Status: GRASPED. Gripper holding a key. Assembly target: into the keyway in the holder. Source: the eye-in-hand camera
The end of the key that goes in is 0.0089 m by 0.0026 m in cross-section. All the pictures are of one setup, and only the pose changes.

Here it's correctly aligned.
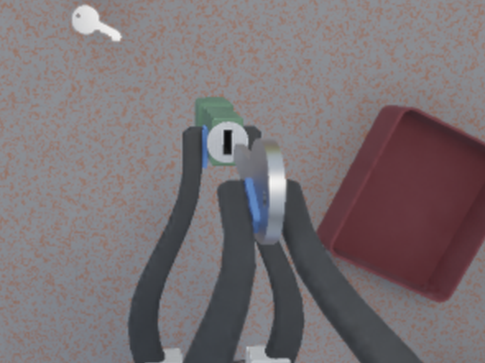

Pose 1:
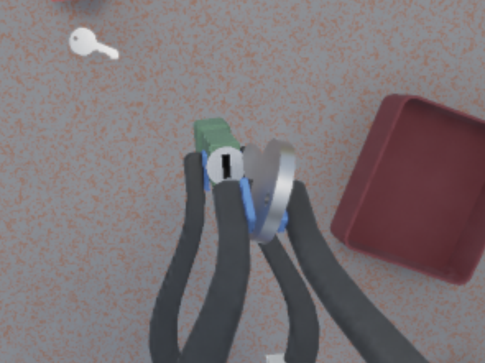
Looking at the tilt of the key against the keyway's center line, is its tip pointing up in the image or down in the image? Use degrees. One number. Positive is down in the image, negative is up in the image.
0
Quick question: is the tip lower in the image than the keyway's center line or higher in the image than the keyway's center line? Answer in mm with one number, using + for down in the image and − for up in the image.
-10
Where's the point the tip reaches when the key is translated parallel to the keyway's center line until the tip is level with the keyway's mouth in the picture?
[233, 139]

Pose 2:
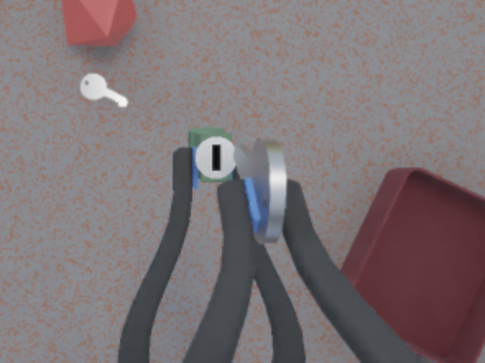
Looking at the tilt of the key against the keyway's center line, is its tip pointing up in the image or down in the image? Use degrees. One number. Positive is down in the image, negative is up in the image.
-9
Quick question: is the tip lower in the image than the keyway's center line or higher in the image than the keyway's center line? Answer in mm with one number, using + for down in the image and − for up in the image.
-2
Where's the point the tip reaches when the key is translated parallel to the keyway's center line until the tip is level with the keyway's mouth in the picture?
[230, 152]

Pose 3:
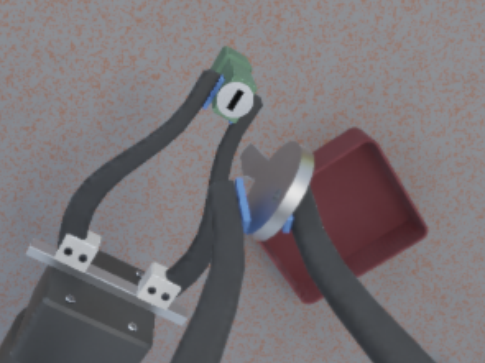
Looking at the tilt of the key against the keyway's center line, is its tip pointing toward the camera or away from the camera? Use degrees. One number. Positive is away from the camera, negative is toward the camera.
8
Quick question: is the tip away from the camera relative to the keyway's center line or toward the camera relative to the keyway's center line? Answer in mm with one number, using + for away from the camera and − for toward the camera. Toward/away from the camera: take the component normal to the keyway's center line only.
1
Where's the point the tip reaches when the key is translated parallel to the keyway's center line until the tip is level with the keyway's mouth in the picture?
[231, 105]

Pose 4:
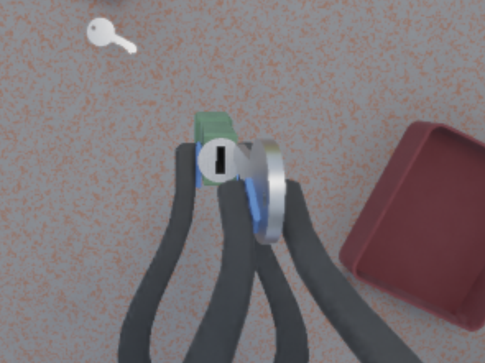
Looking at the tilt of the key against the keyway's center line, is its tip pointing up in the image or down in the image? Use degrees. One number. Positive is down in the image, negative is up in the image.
-1
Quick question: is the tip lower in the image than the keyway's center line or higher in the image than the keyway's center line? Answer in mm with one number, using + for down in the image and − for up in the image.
-2
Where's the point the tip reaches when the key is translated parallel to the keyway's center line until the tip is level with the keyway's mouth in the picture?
[236, 153]
